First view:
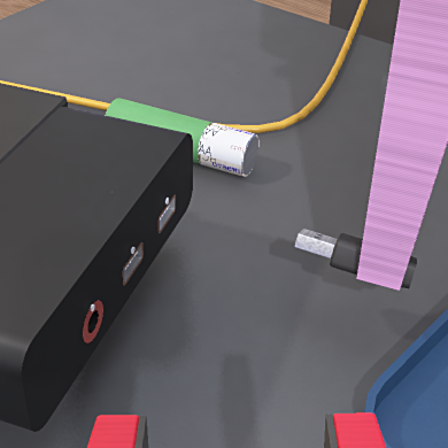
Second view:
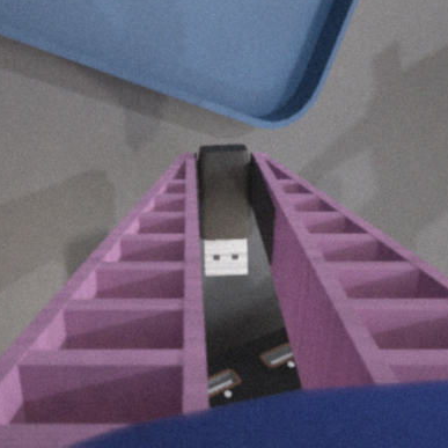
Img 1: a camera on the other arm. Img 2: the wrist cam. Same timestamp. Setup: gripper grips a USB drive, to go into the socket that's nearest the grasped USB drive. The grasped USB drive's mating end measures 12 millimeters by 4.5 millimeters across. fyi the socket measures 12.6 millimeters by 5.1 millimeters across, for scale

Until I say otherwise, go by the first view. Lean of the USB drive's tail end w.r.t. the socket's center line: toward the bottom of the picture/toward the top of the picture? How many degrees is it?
down, 4°
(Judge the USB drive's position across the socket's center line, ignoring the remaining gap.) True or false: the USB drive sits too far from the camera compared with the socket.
False
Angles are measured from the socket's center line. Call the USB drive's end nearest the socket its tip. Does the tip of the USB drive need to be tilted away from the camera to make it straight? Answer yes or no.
yes
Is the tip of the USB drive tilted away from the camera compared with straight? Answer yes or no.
no
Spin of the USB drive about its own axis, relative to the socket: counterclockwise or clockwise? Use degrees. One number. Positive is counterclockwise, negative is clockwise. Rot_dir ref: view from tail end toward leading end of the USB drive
-30
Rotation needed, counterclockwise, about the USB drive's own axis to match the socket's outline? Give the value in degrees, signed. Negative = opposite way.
30
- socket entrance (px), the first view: [167, 213]
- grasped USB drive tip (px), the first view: [298, 237]
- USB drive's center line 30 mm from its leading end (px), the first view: [391, 266]
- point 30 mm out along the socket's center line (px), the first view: [253, 235]
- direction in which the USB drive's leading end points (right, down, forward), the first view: [-0.94, -0.29, 0.18]
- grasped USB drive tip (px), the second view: [225, 271]
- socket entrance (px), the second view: [218, 383]
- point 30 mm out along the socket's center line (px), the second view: [222, 307]
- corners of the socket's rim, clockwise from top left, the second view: [198, 385], [229, 370], [238, 381], [206, 395]
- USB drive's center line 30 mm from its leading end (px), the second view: [223, 172]
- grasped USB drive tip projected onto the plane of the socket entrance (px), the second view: [219, 389]
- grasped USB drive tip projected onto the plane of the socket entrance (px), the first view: [168, 206]
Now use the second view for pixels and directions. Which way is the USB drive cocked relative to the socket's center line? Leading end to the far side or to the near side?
near side
